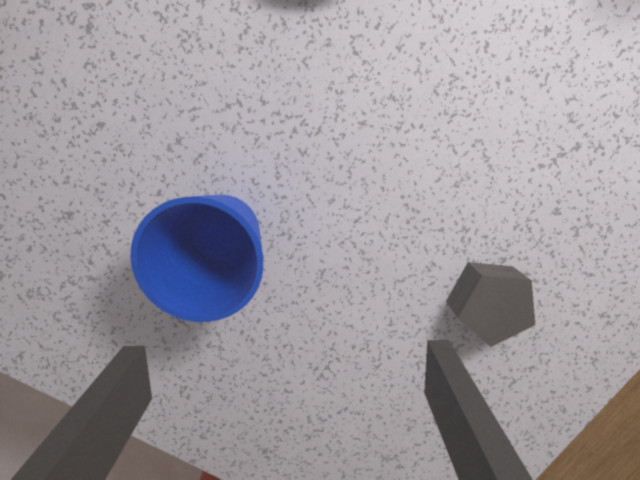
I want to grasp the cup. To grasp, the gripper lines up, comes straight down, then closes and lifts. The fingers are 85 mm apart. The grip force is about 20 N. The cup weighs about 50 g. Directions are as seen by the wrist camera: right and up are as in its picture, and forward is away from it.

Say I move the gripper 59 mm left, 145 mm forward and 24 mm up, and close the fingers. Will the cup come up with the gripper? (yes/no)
yes
